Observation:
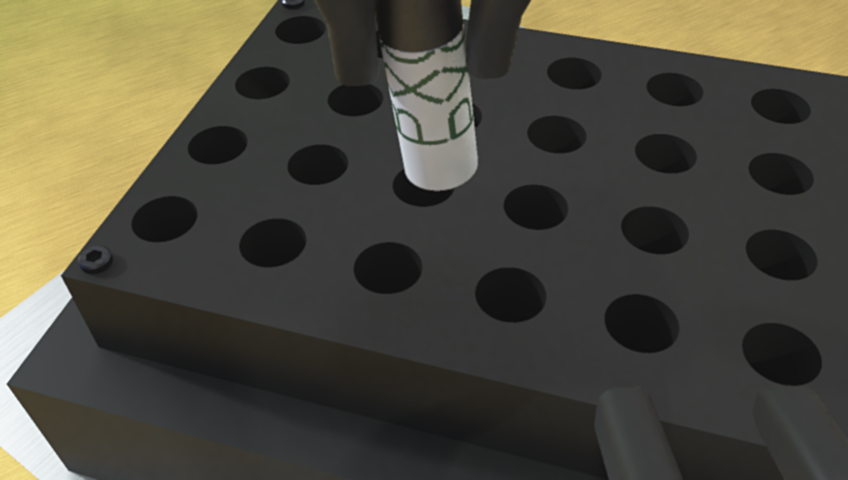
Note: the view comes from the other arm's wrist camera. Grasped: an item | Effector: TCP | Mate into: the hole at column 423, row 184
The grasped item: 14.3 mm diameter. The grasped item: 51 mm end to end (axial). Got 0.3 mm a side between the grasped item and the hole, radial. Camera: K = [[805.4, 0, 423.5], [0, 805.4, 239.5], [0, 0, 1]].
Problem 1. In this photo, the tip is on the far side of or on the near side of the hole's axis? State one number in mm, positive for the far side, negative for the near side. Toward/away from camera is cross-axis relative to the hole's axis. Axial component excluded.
-22
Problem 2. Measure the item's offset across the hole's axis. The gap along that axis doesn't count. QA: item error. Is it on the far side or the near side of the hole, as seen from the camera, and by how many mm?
Near side, 22 mm
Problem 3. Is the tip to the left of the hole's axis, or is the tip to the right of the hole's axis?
right
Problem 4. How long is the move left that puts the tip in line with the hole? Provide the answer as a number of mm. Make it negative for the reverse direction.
4
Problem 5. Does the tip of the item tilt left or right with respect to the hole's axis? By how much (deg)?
right, 6.4°
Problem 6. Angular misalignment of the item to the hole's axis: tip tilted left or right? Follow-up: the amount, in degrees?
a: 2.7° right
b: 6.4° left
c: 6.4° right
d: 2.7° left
c
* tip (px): (441, 166)
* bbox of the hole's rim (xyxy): [392, 164, 454, 206]
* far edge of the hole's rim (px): (423, 163)
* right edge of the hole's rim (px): (455, 184)
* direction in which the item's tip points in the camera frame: [0.12, 0.66, 0.74]
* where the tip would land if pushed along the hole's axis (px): (441, 253)
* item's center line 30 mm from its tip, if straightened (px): (441, 32)
